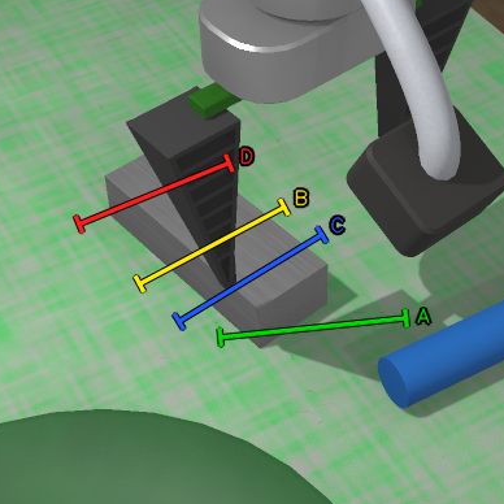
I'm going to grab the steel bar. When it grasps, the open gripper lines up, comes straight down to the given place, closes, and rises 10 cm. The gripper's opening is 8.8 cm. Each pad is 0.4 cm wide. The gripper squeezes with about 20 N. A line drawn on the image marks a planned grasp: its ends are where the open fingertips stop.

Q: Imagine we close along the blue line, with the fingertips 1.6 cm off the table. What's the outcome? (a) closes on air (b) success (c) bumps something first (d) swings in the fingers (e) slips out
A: d
